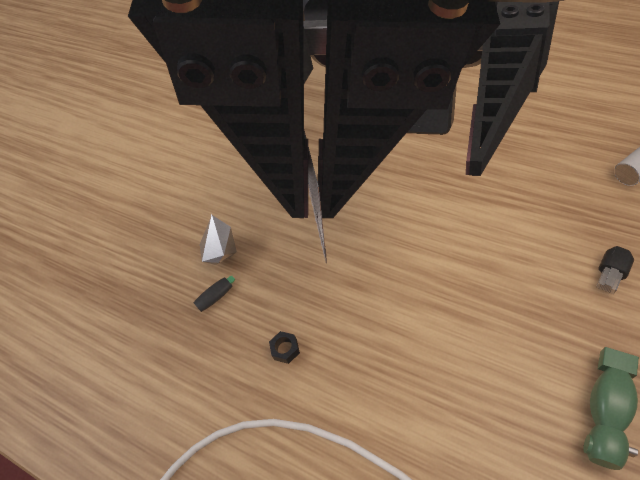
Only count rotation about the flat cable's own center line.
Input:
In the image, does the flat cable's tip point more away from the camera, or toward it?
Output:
Away
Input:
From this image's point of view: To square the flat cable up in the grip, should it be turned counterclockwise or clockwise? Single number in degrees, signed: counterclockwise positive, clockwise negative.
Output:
-12.0
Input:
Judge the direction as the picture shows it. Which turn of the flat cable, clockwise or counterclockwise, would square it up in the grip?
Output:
Clockwise
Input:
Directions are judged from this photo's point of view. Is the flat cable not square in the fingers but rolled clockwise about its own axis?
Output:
No
